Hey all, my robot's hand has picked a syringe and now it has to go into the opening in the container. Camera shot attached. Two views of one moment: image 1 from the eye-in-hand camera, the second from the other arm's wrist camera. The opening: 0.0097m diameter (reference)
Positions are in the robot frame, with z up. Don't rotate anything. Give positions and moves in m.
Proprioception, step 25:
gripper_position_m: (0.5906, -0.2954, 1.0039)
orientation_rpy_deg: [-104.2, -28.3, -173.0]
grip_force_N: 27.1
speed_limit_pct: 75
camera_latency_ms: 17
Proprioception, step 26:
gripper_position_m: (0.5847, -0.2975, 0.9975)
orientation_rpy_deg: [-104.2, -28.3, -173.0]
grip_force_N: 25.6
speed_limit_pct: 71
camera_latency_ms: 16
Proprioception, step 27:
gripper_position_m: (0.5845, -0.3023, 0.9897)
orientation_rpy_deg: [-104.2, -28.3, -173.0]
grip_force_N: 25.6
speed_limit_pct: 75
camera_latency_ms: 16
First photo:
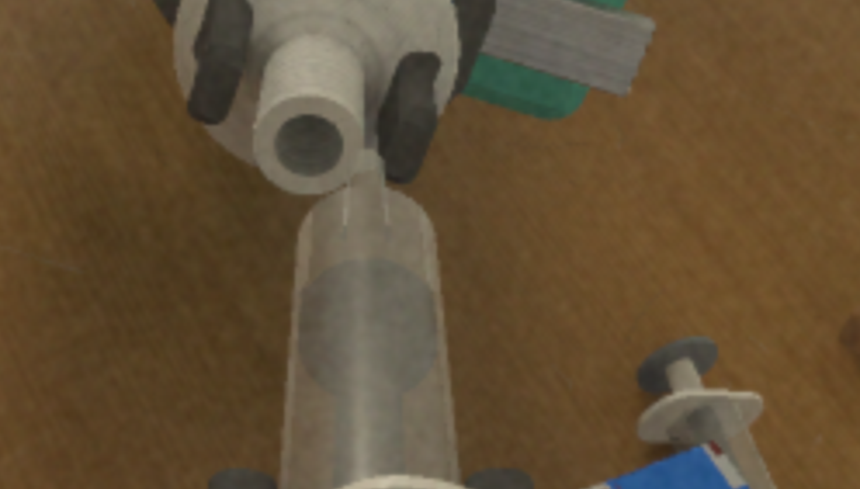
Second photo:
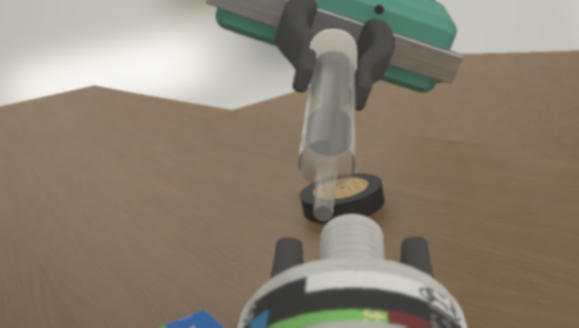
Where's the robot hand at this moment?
(0.5845, -0.3023, 0.9897)

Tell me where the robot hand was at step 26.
(0.5847, -0.2975, 0.9975)
